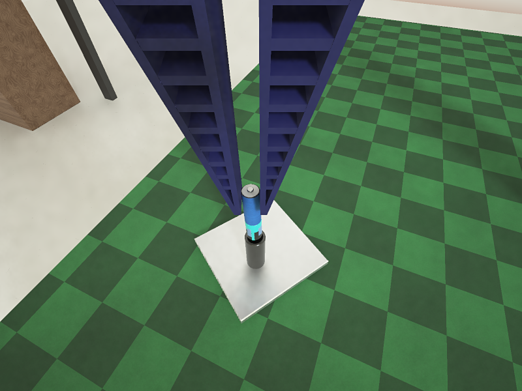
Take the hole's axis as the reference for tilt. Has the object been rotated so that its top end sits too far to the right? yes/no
no

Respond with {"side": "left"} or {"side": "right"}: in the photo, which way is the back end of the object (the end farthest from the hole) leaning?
{"side": "left"}
